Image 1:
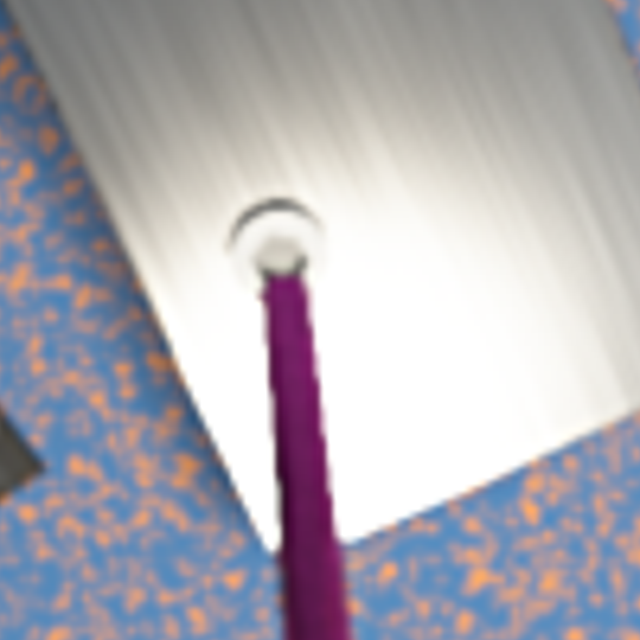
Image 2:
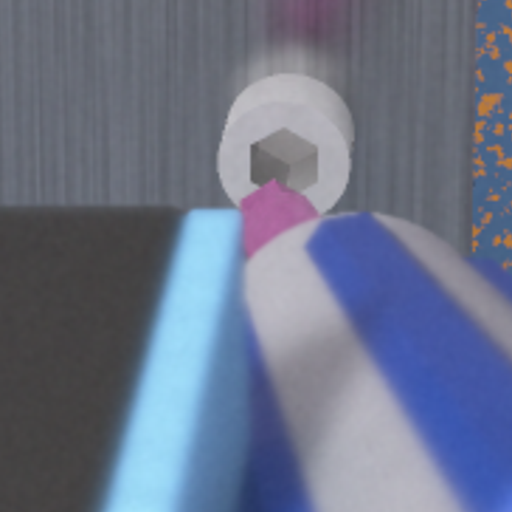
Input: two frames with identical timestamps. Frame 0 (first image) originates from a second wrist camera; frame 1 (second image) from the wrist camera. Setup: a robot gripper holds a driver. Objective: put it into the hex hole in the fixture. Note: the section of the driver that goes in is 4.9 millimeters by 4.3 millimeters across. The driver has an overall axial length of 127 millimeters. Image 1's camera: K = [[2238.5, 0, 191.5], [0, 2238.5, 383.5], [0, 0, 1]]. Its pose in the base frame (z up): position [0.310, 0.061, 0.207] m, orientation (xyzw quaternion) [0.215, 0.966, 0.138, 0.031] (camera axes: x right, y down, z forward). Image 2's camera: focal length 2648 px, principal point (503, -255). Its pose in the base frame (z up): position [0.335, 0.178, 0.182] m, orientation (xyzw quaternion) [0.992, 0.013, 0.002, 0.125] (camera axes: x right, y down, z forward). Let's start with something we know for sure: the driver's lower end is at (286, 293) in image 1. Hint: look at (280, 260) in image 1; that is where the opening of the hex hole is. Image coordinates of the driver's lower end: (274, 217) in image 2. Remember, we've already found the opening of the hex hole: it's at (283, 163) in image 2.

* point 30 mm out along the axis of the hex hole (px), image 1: (295, 351)
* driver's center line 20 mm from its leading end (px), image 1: (299, 439)
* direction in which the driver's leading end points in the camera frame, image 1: [-0.02, -0.60, 0.80]
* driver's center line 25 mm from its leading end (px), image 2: (298, 261)
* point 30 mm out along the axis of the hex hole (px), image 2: (241, 374)
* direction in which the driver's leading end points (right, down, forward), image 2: [-0.14, 0.08, 0.99]
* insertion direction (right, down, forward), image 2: [0.00, -0.25, 0.97]
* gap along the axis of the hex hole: 10 mm
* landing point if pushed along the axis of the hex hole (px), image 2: (286, 156)
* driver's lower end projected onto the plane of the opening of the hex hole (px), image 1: (281, 266)
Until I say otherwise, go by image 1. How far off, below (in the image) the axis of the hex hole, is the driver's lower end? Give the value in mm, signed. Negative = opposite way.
1
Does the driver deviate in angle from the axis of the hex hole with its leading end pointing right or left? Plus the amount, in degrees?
1° left
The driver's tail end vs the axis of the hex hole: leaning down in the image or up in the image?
down
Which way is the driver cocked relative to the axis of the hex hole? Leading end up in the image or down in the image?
up
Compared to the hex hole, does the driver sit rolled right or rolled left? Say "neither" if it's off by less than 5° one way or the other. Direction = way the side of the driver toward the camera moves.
neither
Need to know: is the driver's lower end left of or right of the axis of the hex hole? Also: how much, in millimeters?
0 mm
